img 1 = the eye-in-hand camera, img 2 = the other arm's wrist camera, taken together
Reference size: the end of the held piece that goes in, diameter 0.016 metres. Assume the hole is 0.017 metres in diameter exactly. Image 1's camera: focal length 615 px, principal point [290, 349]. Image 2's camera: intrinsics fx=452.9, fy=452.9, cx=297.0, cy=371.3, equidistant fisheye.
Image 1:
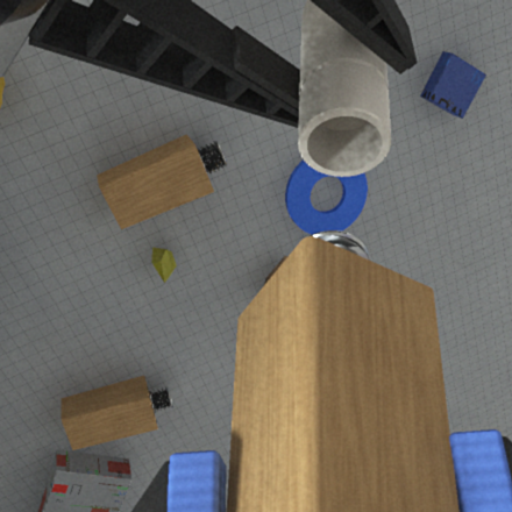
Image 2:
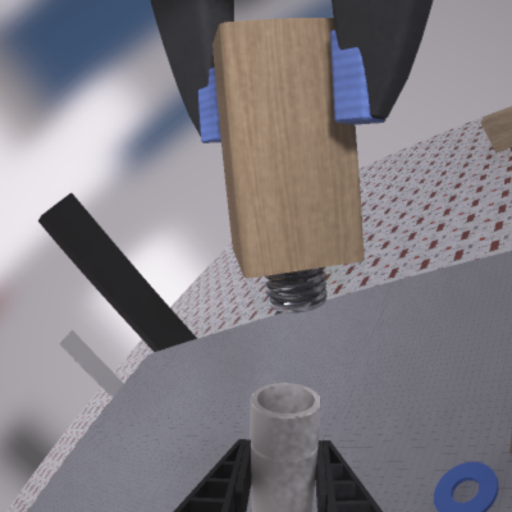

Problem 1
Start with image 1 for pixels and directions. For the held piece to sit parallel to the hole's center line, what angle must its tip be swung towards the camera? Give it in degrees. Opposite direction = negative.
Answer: 9

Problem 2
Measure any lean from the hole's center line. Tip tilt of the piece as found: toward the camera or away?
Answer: As found, the tip is tilted 9° away from the camera.

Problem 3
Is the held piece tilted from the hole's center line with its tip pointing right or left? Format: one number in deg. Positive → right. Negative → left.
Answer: -1
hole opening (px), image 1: [344, 145]
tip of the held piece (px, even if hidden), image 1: [331, 256]
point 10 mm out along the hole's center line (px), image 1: [344, 179]
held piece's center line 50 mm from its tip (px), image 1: [336, 488]
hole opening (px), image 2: [285, 398]
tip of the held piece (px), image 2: [297, 301]
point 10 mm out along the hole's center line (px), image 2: [287, 367]
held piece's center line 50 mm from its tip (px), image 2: [280, 105]
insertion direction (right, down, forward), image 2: [-0.04, 0.90, 0.44]
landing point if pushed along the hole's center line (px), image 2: [293, 402]
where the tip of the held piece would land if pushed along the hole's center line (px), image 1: [331, 145]
